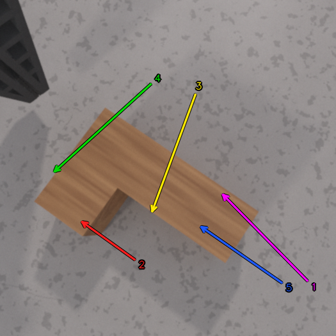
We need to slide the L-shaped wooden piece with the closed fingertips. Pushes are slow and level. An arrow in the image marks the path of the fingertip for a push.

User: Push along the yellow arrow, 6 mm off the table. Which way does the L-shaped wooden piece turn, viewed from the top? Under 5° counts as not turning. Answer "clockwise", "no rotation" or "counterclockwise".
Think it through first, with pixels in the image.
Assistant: The push goes from (195, 94) to (152, 211).
In the image, it goes mostly down.
The center of mass is at (147, 189).
The push's line passes right of the center of mass.
Pushing down, right of the center of mass, turns it clockwise.
Answer: clockwise
